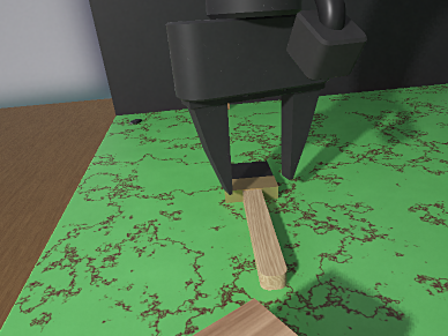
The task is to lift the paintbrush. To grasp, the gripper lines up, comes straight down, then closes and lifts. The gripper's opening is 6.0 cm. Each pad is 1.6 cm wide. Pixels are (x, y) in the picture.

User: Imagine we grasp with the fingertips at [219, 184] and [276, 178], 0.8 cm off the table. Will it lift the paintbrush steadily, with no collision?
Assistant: Yes
